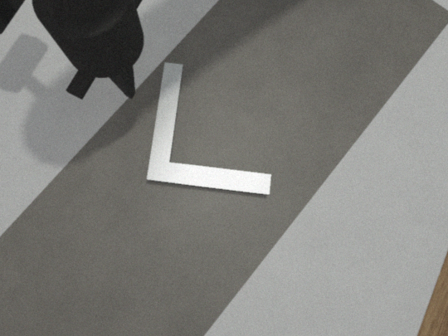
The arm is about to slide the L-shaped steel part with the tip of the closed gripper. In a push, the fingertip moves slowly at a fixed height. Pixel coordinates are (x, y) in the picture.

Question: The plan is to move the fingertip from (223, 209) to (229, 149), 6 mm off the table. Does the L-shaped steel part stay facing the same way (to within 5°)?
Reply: No.
